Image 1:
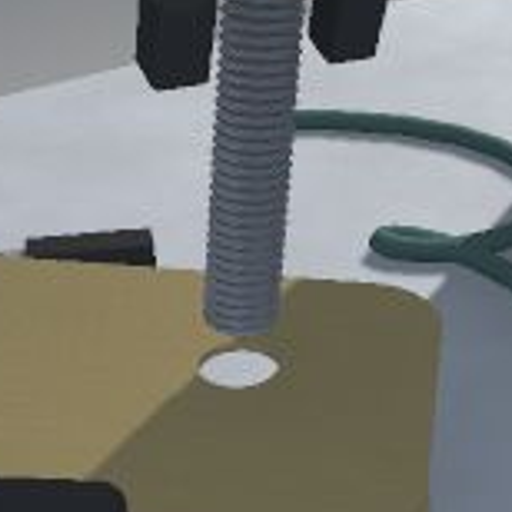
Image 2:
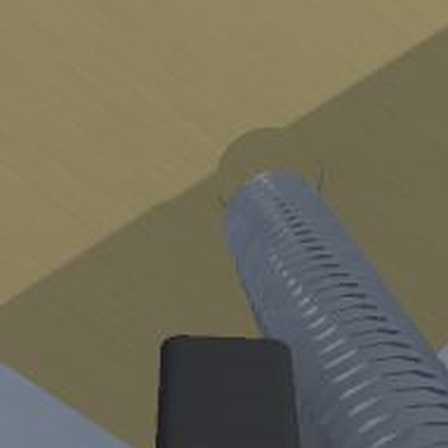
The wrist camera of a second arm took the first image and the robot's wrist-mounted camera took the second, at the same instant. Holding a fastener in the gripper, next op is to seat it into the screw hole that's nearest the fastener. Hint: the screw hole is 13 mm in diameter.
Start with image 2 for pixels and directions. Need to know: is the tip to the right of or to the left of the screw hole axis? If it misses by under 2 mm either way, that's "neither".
neither
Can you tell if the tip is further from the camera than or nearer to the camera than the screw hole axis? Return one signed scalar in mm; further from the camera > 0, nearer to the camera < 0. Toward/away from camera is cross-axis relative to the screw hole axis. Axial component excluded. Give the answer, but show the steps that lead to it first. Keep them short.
Image 2: tip at (273, 220), screw hole at (268, 179)
Image 1: tip at (240, 319), screw hole at (238, 364)
Let g be the gap along the axis, d the offset away from image 2's camera, and s the offset to the right in image 2
s ≈ -0.7 mm
In image 2 it looks 4.6 mm out along the axis: 0.32 g + 0.95 d + 0.01 s = 4.6
In image 1 it looks 7.0 mm out along the axis: 0.83 g - 0.42 d + 0.36 s = 7.0
Solving: g = 9.6 mm, d = 1.6 mm
So: 1.6
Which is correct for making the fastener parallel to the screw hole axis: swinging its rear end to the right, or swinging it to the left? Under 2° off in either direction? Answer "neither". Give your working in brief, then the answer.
Tip at (273, 220)
30 mm back along its center line: (344, 353)
If it were straight, that would be at (307, 351)
The difference has a component of 35.3 px to the right
At about 12.56 px/mm, that's 35.3 / 12.56 = 2.8 mm
Its rear end leans asin(2.8 / 30) = 5° that way, so its tip points to the left
So: Left
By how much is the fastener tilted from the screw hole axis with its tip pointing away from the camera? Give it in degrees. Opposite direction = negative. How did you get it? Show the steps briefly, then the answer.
Tip at (273, 220)
30 mm back along its center line: (344, 353)
If it were straight, that would be at (307, 351)
The difference has a component of 10.7 px further from the camera
At about 11.06 px/mm, that's 10.7 / 11.06 = 1.0 mm
Its rear end leans asin(1.0 / 30) = 2° that way, so its tip points nearer to the camera
So: -2
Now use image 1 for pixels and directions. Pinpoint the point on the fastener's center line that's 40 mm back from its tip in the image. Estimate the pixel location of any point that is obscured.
(258, 74)
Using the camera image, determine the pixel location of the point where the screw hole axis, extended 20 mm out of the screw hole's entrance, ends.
(234, 255)
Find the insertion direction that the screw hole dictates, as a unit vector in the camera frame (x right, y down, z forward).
[-0.05, 0.86, 0.50]
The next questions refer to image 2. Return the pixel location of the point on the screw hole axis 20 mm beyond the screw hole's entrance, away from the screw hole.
(285, 240)
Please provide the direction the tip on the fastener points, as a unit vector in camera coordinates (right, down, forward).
[-0.08, -0.32, 0.95]
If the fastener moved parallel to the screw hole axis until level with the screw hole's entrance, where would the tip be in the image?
(266, 192)
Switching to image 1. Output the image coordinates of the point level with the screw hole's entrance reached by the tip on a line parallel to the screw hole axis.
(242, 369)
